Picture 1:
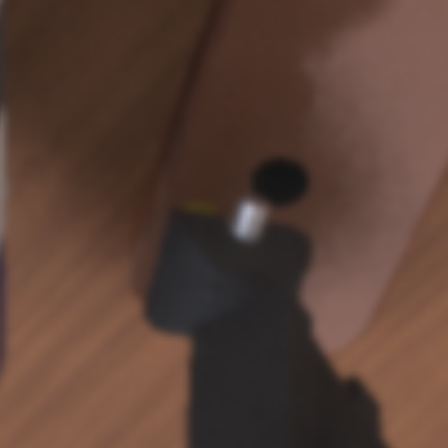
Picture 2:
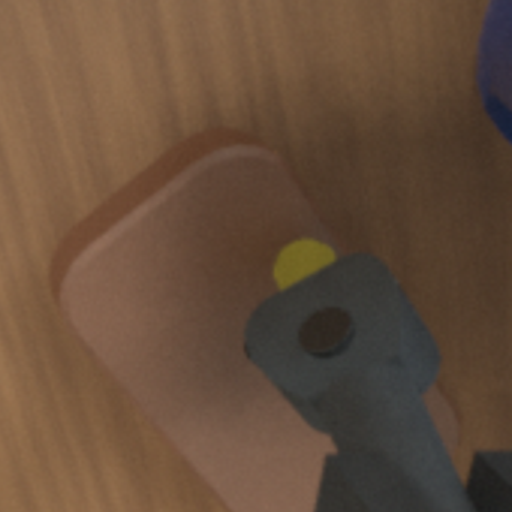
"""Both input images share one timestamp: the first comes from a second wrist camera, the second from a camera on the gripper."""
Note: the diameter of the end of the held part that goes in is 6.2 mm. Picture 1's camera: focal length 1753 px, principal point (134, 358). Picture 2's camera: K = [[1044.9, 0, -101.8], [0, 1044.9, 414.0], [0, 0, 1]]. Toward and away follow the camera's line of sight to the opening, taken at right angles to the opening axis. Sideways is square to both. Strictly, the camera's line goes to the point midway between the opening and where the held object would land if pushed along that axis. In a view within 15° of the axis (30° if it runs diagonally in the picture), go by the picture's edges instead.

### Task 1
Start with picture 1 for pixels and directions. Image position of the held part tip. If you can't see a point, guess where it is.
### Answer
(192, 223)

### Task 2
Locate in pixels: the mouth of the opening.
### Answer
(279, 182)

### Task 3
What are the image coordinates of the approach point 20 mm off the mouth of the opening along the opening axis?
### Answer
(284, 300)

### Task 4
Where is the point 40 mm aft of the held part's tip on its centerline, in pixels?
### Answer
(311, 412)

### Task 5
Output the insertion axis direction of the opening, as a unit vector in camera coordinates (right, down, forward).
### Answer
[0.04, -0.65, 0.76]

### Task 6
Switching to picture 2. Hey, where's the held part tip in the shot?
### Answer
(300, 257)

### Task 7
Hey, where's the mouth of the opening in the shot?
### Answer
(272, 341)

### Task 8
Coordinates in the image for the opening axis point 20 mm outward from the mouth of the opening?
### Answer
(346, 430)

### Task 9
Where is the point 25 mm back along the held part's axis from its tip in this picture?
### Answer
(383, 434)

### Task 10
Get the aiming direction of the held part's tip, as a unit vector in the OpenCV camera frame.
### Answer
[-0.04, -0.74, 0.67]

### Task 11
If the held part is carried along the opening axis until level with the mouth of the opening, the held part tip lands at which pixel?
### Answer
(296, 254)

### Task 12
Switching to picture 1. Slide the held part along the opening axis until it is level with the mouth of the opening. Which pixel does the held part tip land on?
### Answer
(192, 218)

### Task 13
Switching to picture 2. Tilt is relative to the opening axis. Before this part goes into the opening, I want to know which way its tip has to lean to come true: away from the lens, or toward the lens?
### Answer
Away from the lens

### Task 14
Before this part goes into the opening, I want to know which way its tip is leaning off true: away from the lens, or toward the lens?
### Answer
Toward the lens

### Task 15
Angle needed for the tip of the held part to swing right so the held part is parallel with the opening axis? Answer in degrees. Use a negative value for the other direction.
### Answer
-13

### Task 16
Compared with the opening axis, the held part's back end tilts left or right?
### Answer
Left

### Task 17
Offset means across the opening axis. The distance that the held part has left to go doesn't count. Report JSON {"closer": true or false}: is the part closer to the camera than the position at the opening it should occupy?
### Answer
{"closer": true}

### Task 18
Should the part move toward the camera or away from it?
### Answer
away

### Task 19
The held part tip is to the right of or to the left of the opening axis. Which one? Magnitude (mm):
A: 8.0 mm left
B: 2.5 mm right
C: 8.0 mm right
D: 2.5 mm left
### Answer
C

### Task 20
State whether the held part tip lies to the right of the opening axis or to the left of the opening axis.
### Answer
Right

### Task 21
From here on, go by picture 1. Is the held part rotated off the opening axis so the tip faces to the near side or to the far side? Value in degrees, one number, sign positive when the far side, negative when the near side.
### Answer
10

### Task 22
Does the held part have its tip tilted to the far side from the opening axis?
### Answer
Yes
